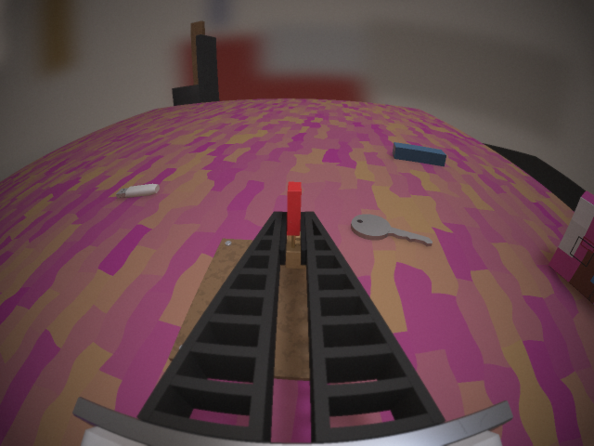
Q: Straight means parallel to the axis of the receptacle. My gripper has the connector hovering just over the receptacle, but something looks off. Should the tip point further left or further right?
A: Further right.

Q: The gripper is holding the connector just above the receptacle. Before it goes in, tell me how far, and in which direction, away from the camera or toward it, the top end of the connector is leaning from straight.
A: 3 degrees, away from the camera

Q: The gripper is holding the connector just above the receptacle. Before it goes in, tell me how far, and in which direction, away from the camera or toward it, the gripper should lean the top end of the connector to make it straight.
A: 3 degrees, toward the camera

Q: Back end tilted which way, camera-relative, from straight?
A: Away from the camera.

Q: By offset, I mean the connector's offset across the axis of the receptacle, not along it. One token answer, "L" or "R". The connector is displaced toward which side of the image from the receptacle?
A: L

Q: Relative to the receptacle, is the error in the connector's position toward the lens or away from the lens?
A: Toward the lens

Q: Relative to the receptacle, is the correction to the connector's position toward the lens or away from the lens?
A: Away from the lens

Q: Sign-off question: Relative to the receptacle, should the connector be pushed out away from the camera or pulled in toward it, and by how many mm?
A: Out away from the camera, 2.5 mm
